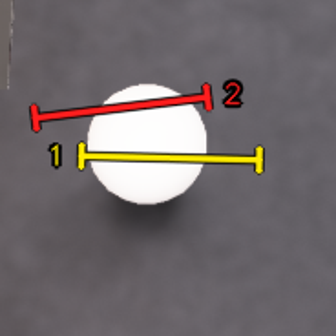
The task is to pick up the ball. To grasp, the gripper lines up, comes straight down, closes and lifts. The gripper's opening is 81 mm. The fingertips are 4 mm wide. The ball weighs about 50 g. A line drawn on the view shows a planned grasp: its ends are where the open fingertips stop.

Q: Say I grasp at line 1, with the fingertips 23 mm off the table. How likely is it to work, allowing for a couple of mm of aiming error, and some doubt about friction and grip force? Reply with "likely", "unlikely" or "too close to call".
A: likely
